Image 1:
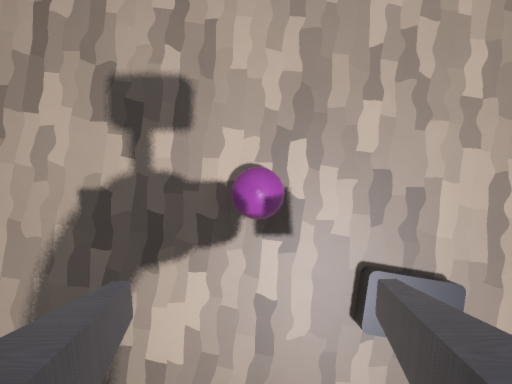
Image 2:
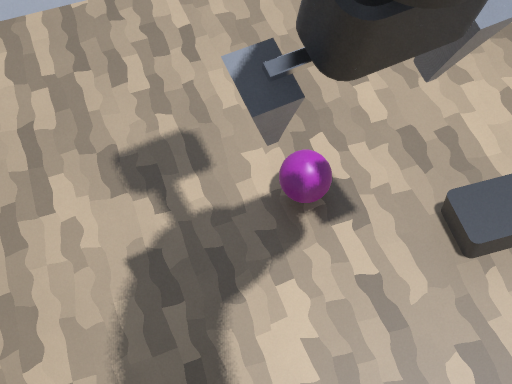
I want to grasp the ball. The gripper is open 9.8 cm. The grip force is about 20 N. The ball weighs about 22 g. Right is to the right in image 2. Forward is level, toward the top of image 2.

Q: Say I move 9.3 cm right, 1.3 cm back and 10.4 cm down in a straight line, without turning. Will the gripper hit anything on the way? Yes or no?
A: No
